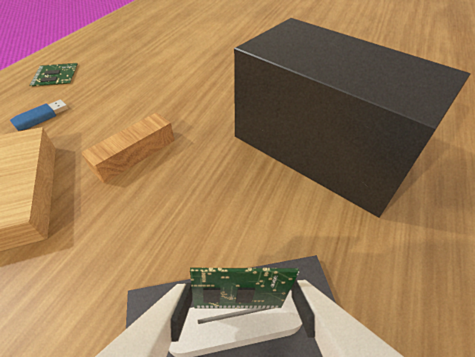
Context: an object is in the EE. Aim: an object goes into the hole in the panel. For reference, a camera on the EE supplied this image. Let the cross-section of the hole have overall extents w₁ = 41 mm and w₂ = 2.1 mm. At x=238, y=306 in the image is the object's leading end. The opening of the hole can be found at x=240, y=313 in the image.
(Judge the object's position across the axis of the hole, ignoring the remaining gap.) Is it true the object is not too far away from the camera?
No

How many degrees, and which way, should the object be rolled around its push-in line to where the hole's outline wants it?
10° counterclockwise.

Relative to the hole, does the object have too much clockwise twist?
Yes.

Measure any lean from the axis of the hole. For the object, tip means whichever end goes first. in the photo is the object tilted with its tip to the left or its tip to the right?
left

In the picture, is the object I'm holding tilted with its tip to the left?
Yes
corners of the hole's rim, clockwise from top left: x=197, y=319, x=280, y=302, x=281, y=306, x=198, y=324
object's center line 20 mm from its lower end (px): x=241, y=290
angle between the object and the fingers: 45°
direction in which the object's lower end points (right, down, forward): [-0.07, 0.67, 0.74]
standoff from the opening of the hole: 6.5 mm
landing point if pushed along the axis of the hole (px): x=238, y=311
